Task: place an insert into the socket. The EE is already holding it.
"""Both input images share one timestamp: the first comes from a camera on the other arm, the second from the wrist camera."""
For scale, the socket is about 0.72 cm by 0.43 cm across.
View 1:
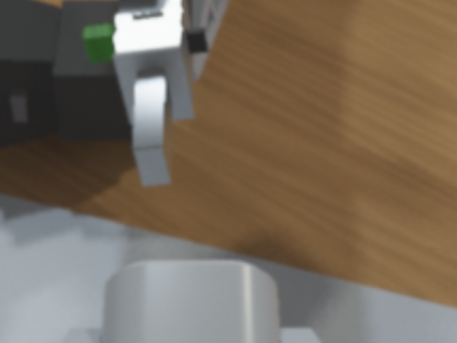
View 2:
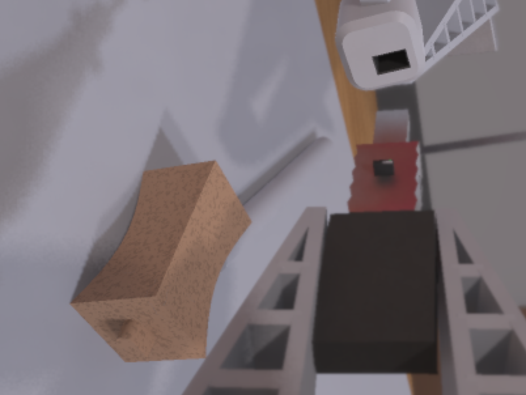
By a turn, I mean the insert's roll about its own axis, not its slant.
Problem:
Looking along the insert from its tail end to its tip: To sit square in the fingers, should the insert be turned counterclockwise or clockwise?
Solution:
clockwise
